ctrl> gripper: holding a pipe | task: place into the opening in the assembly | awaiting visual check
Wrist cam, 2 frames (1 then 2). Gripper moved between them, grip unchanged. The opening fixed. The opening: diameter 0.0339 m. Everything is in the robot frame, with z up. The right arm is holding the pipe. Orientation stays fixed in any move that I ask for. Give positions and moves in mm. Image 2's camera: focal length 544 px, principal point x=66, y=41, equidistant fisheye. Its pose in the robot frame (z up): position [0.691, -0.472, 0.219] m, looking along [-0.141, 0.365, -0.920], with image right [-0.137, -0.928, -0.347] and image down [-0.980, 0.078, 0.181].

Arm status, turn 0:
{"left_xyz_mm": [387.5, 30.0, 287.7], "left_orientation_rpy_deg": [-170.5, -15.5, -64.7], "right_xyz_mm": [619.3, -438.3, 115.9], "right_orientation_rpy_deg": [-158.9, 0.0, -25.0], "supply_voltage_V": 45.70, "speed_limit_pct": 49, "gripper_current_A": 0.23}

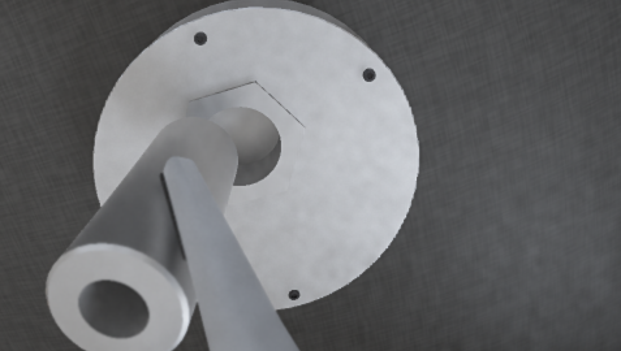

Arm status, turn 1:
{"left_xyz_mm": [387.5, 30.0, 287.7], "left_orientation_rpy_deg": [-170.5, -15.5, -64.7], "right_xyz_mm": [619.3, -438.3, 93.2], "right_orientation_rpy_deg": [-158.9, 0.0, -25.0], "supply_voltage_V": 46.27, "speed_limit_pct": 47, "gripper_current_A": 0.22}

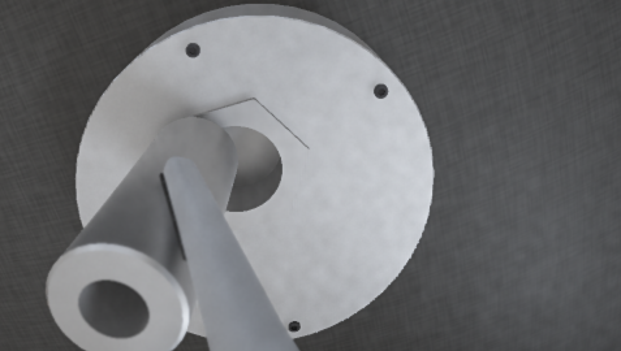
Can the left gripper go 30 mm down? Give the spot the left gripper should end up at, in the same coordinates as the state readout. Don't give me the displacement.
[387.5, 30.0, 257.7]
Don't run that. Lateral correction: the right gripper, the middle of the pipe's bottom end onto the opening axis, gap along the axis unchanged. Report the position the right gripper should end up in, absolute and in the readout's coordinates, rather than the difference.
[613.7, -452.9, 93.2]
